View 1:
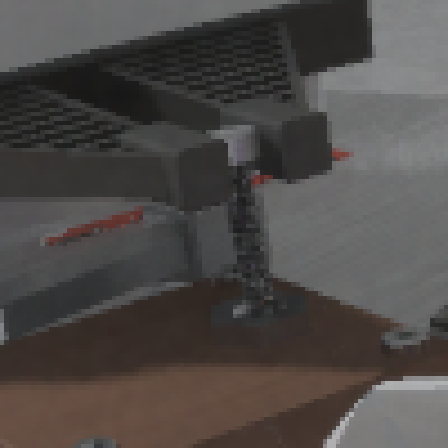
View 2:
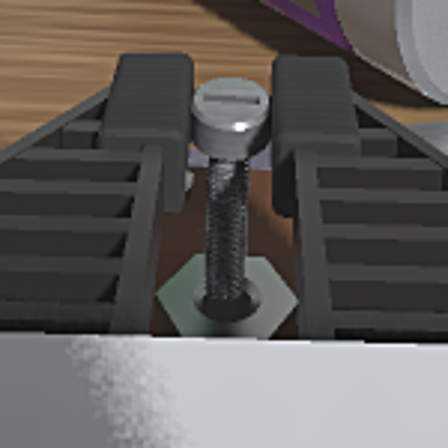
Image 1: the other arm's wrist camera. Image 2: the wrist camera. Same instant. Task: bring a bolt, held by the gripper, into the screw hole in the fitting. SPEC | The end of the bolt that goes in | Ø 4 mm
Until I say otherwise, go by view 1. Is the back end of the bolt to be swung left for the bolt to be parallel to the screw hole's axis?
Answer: No

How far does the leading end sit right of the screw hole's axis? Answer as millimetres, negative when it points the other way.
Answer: 0

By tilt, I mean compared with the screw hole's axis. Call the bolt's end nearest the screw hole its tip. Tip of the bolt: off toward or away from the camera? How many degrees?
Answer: Toward, 4°

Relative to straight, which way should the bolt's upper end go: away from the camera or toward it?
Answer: Its upper end should go toward the camera.

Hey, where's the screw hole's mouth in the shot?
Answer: (258, 308)

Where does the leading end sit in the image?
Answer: (260, 299)

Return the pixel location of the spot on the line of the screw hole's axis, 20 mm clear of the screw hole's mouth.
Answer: (237, 158)

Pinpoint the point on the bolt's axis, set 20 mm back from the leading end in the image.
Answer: (229, 148)

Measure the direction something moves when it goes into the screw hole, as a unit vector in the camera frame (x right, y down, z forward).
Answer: [0.12, 0.92, 0.38]

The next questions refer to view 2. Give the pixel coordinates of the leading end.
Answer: (224, 286)

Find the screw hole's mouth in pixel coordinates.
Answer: (227, 297)

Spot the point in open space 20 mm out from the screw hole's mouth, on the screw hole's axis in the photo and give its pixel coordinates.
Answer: (232, 118)

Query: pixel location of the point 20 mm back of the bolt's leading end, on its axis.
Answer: (230, 118)

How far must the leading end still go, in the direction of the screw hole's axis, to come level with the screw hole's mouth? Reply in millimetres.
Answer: 1 mm

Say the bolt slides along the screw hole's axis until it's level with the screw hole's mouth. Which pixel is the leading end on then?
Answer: (223, 296)

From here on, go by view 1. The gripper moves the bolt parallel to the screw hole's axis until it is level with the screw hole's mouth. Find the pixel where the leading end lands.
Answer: (261, 307)
